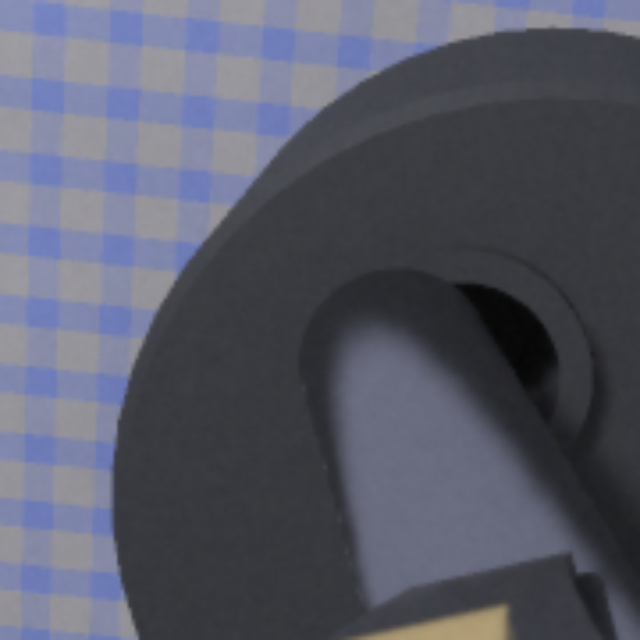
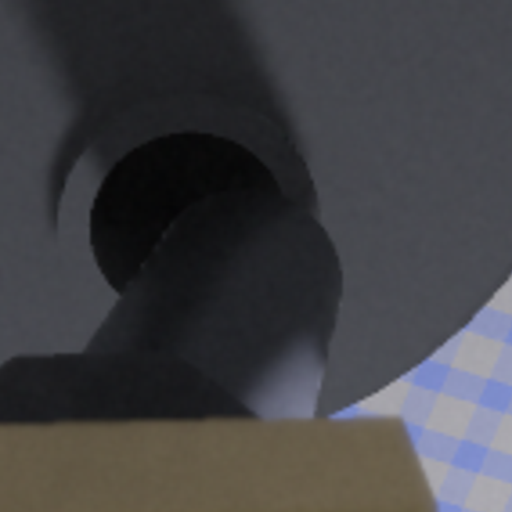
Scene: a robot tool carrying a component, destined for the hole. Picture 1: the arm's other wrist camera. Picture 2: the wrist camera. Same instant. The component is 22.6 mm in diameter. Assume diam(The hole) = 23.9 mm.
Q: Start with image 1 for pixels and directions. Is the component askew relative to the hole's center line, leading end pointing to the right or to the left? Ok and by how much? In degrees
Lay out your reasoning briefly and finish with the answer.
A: Leading end at (394, 360)
50 mm back along its center line: (471, 539)
If it were straight, that would be at (348, 518)
The difference has a component of 124.7 px to the right
At about 10.97 px/mm, that's 124.7 / 10.97 = 11.4 mm
Its rear end leans asin(11.4 / 50) = 13° that way, so its leading end points to the left
=> Left, 13°
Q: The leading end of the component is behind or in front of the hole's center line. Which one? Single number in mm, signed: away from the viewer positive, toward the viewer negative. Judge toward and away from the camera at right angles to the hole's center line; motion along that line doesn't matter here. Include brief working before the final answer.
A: Image 1: leading end at (394, 360), hole at (461, 378)
Image 2: leading end at (246, 281), hole at (188, 227)
Let g be the gap along the axis, d the offset away from image 1's camera, and s the offset to the right in image 1
s ≈ -8.2 mm
In image 1 it looks -0.8 mm out along the axis: 0.3 g + 0.95 d + 0.06 s = -0.8
In image 2 it looks 7.5 mm out along the axis: 0.33 g - 0.76 d - 0.56 s = 7.5
Solving: g = 4.7 mm, d = -1.8 mm
=> -1.8
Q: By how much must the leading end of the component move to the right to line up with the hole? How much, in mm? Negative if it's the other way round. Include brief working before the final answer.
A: Leading end at (394, 360), hole at (461, 378)
Gap along the axis ≈ 4.6 mm
Pushed straight in, it lands at (398, 349)
Its miss has a component of 68.4 px to the left
Scale that way ≈ 8.34 px/mm
Offset = 68.4 / 8.34 = 8.2 mm
=> 8.2
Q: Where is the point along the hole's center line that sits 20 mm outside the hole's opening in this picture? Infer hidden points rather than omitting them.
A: (453, 432)
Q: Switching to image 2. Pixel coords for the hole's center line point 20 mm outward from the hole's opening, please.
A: (199, 287)
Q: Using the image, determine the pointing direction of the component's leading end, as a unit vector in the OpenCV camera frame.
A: [0.22, -0.20, 0.96]
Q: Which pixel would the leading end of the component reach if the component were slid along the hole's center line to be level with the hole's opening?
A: (242, 267)
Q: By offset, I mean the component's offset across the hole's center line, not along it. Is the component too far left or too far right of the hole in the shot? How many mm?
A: Right, 5.3 mm
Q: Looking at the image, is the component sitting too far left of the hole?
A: No
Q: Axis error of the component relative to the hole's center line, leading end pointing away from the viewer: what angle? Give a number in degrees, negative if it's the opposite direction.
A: 8
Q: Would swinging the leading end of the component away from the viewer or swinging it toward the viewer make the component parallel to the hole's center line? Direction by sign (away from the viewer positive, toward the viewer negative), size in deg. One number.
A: -8
